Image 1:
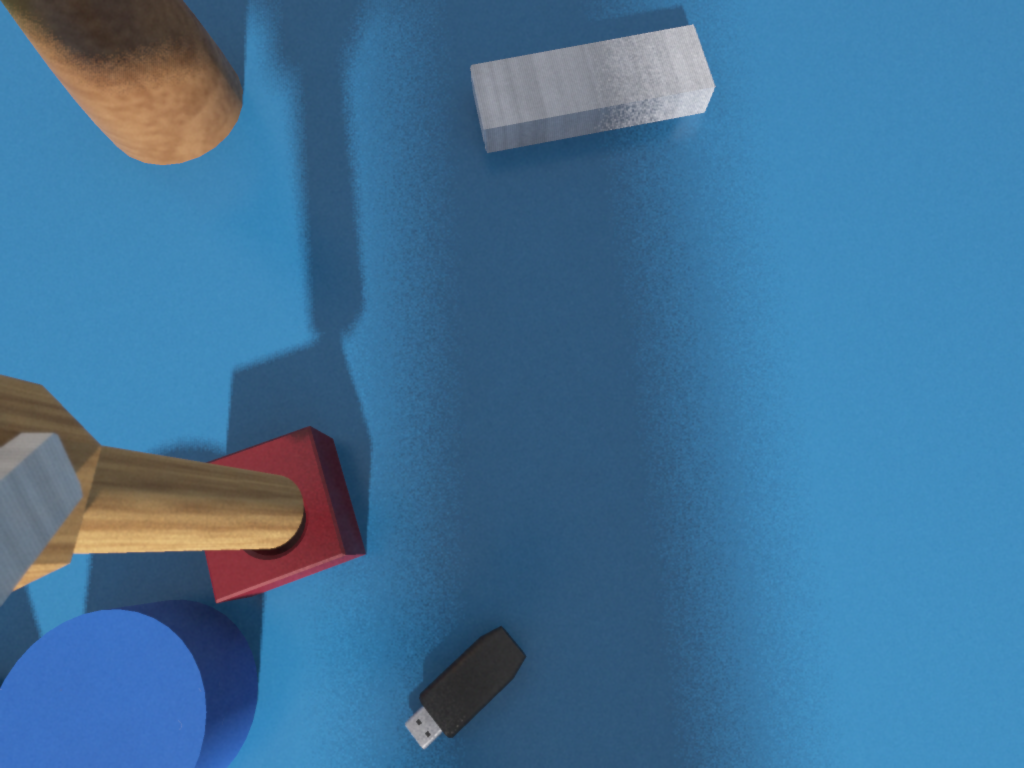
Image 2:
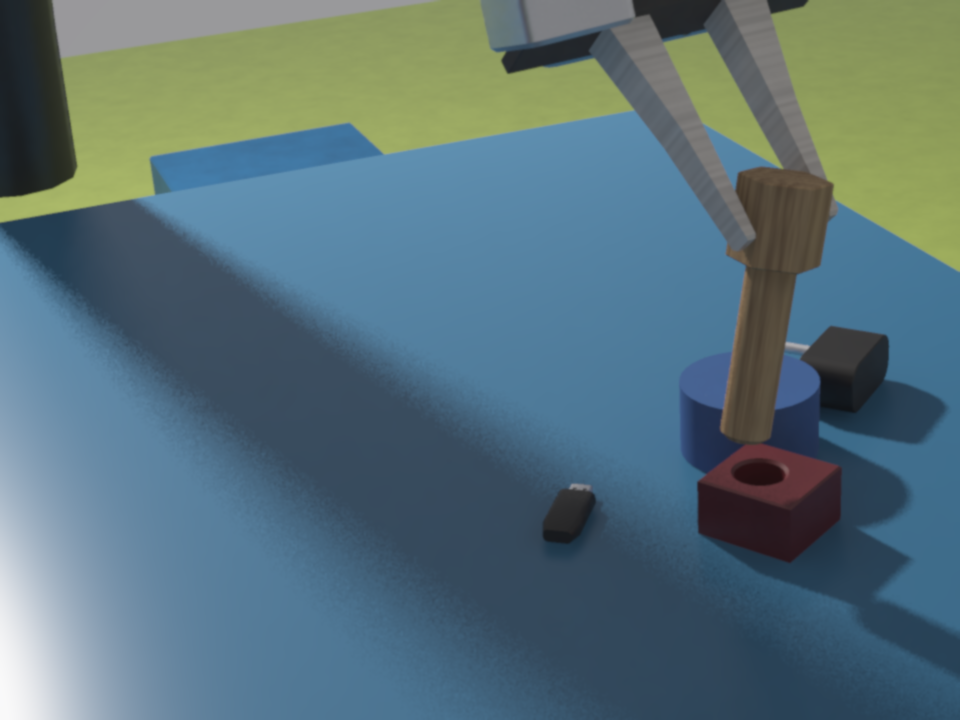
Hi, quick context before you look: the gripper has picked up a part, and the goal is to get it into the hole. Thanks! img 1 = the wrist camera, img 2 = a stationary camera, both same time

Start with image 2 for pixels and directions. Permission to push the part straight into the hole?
Not yet. Swing the part's back end 9° left and 8° towards the camera, pivoting on its tip. Move the part 5 mm right and 6 mm away from the camera. Then push it straight in.
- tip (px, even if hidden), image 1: x=276, y=511
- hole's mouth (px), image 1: x=271, y=520
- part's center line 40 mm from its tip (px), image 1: x=134, y=501
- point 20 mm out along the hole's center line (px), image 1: x=234, y=517
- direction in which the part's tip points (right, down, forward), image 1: [0.22, 0.24, 0.94]
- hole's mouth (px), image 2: x=759, y=471
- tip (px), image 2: x=744, y=437
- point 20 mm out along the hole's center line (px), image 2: x=759, y=418
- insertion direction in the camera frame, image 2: [0.06, 0.90, 0.42]
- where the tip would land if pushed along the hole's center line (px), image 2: x=744, y=480
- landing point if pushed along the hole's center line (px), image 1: x=301, y=514
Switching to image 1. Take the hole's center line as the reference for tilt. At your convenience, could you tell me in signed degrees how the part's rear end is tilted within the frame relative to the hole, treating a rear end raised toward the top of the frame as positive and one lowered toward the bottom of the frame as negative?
-2°
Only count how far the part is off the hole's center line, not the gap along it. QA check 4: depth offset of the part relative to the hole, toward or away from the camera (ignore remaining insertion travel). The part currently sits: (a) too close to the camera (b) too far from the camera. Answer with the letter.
a
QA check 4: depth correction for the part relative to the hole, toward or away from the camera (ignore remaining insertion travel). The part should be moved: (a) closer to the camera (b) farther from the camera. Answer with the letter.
b
